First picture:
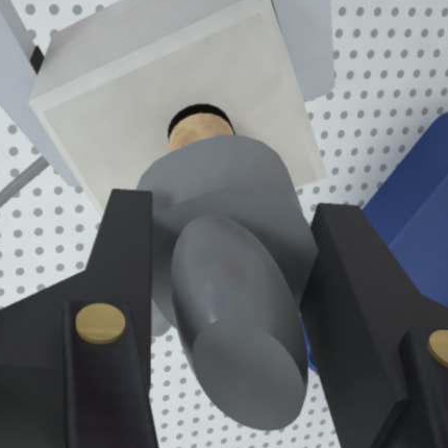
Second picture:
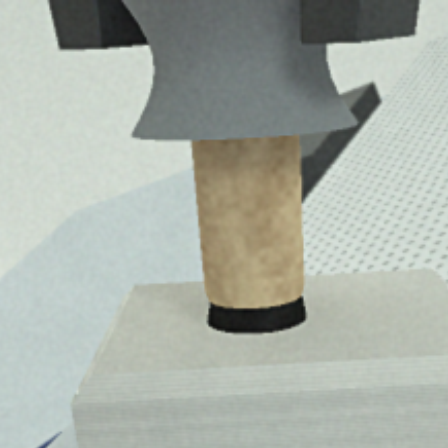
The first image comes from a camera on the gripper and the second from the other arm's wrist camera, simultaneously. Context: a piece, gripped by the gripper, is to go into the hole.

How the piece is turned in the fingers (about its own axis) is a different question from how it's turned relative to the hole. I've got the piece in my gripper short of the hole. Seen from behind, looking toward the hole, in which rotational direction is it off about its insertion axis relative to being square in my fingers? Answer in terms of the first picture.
Counter-clockwise

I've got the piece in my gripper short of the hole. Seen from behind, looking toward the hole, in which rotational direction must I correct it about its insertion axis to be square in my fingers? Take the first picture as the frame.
Clockwise

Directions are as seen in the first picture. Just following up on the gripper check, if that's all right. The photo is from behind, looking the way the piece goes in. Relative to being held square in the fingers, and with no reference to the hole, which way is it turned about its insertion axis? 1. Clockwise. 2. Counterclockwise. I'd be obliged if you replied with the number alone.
2
